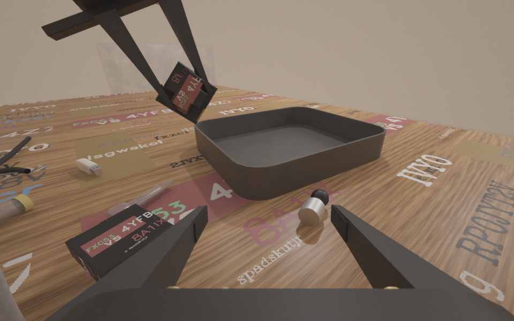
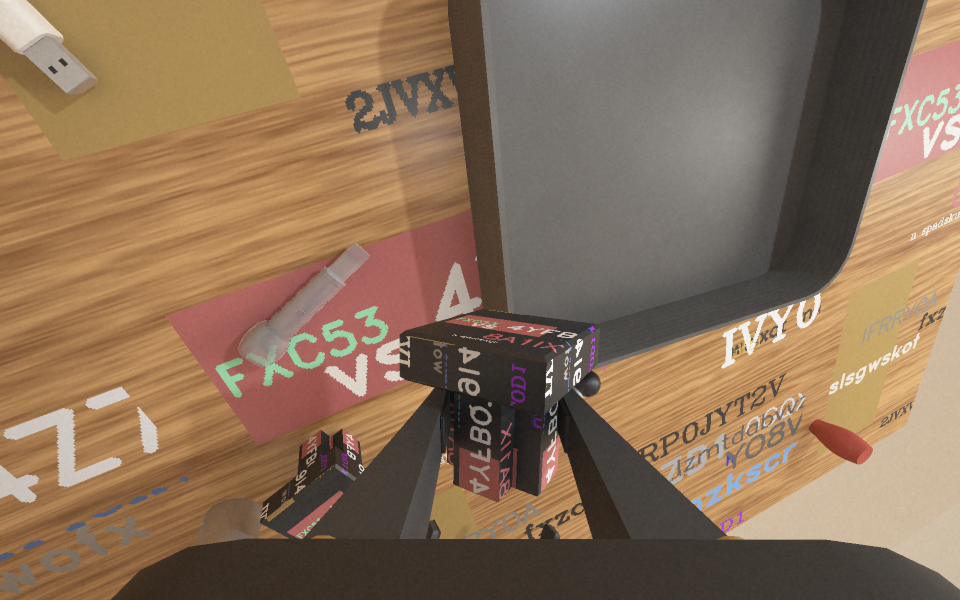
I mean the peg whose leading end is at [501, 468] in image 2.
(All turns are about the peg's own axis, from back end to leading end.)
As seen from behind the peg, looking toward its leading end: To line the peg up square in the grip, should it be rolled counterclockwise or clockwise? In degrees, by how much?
counterclockwise, 30°
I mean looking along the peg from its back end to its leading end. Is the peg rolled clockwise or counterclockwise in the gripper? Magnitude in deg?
clockwise, 30°
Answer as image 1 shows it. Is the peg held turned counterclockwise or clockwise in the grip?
counterclockwise
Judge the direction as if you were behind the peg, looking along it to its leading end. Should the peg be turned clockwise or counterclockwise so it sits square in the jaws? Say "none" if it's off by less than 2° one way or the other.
counterclockwise
